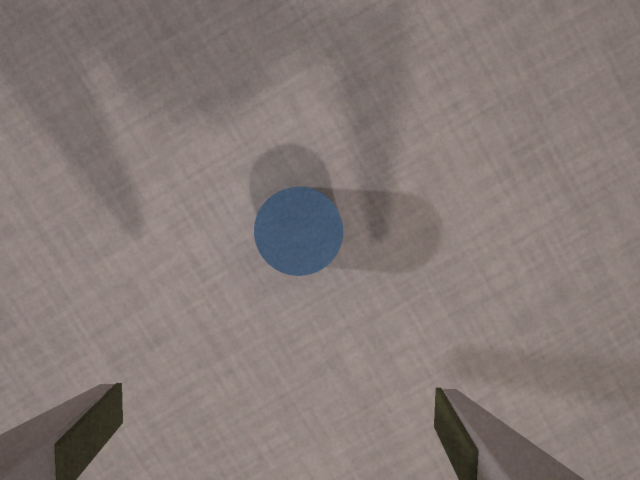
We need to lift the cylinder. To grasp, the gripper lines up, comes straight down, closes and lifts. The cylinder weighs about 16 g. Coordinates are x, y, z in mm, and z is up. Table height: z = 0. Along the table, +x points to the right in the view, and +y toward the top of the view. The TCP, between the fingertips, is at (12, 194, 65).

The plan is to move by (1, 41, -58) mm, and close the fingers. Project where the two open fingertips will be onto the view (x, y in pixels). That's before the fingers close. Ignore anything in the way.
(179, 232) and (403, 236)

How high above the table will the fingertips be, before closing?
7 mm

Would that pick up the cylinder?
Yes.
